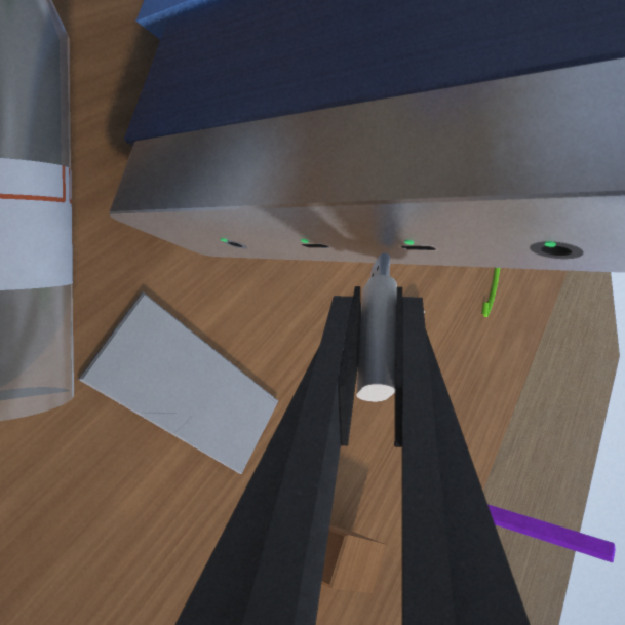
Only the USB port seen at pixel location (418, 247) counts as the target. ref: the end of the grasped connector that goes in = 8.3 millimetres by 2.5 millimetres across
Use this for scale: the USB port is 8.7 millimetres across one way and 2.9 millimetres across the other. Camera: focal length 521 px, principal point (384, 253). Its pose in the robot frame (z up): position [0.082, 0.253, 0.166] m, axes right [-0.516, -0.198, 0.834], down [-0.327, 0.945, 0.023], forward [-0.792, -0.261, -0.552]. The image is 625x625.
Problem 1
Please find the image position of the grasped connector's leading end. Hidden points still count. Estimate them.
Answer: (380, 261)
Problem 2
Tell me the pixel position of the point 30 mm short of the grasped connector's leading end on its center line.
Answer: (376, 377)
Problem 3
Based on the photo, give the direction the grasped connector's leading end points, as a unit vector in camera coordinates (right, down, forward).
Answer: [0.03, -0.81, 0.58]
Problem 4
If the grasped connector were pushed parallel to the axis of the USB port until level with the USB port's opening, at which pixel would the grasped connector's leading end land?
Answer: (382, 252)
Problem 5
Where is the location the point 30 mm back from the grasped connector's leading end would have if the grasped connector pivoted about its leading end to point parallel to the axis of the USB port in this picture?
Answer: (354, 385)
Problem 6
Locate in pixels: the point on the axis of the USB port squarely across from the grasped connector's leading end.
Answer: (416, 257)
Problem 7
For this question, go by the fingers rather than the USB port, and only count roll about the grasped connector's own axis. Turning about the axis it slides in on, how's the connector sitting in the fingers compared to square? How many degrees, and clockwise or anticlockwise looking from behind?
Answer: 22 degrees clockwise
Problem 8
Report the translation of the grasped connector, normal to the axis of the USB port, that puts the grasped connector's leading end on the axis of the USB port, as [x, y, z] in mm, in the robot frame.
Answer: [4.2, 0.0, 12.5]
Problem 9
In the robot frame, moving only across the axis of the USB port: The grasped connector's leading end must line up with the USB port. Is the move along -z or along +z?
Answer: +z
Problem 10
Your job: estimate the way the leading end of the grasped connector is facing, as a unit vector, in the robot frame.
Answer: [-0.21, -0.92, -0.32]
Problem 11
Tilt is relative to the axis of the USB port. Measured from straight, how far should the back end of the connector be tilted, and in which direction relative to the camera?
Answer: 21°, away from the camera
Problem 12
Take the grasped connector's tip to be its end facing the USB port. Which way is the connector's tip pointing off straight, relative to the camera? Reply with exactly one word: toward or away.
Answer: away
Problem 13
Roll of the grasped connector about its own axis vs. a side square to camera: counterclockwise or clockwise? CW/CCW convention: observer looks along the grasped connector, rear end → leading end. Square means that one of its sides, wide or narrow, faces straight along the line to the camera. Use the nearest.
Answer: Clockwise
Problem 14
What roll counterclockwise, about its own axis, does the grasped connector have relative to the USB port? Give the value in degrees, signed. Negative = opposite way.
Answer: 40
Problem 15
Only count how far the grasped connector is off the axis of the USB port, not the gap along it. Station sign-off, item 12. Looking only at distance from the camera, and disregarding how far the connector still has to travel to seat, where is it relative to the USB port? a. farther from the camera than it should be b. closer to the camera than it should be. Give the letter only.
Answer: a
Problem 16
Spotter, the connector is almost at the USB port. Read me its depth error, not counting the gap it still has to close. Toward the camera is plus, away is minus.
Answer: -10.4 mm
